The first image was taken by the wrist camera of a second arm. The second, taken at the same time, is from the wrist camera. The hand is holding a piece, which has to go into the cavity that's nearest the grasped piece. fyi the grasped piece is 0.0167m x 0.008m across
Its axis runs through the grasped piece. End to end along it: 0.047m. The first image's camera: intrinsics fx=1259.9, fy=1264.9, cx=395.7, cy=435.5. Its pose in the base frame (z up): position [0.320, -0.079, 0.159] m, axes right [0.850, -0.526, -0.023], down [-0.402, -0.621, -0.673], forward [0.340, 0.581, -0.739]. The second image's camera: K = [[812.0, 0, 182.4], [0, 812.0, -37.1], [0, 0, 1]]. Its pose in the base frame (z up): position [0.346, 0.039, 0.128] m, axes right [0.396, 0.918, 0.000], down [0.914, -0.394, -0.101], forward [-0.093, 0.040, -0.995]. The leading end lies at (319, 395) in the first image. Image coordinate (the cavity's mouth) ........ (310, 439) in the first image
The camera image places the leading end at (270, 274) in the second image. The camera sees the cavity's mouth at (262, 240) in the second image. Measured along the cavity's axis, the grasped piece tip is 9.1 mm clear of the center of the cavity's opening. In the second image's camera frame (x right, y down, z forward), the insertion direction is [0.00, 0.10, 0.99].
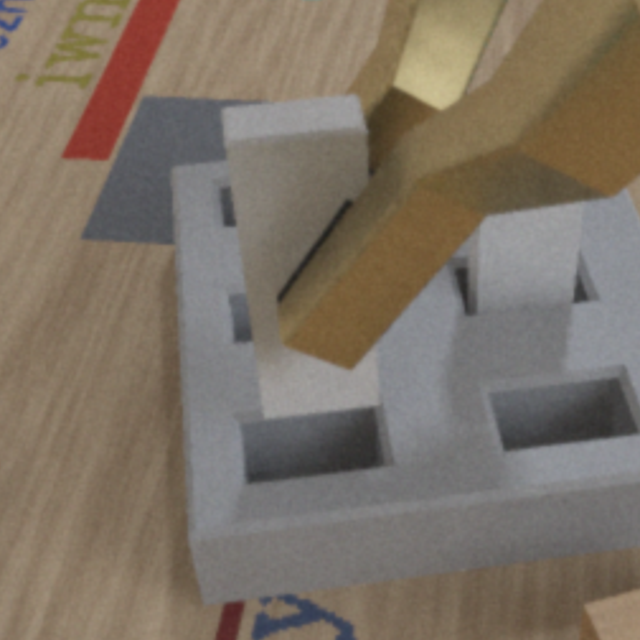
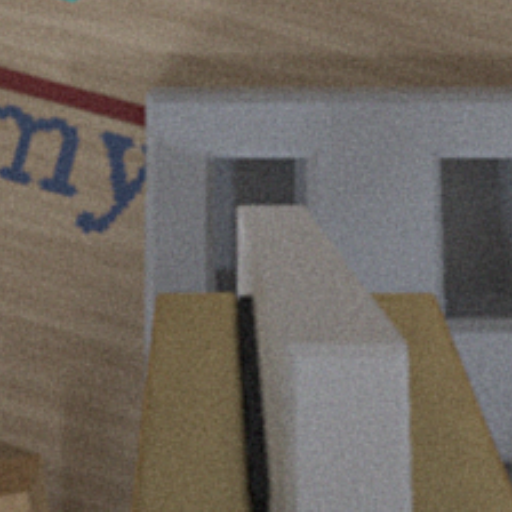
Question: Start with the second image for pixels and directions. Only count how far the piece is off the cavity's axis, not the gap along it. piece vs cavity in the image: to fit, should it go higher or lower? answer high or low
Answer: high

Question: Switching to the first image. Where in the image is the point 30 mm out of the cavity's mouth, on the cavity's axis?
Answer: (294, 288)

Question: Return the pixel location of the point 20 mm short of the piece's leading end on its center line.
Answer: (309, 291)

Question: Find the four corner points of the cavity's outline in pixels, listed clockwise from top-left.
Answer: (238, 418), (374, 401), (385, 460), (244, 478)

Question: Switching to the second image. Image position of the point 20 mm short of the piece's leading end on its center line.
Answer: (292, 332)

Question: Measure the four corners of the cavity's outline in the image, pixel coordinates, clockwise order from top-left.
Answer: (215, 159), (308, 159), (310, 322), (215, 322)

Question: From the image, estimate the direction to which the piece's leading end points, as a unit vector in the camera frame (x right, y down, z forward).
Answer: [0.00, 0.10, 0.99]

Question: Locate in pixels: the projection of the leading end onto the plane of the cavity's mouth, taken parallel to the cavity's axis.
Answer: (263, 255)

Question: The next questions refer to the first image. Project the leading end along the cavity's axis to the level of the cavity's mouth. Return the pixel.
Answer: (323, 437)
